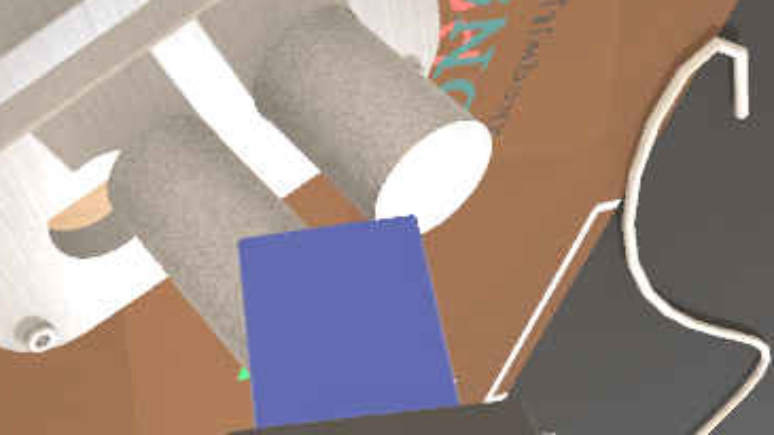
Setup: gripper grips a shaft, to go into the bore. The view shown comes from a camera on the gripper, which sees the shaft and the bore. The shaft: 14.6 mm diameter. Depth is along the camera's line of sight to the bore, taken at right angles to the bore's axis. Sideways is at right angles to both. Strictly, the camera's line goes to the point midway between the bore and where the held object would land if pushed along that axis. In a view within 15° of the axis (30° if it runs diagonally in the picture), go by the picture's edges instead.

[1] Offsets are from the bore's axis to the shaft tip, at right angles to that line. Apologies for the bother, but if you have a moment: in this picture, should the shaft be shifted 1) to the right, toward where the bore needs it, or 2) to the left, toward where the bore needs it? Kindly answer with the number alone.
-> 2
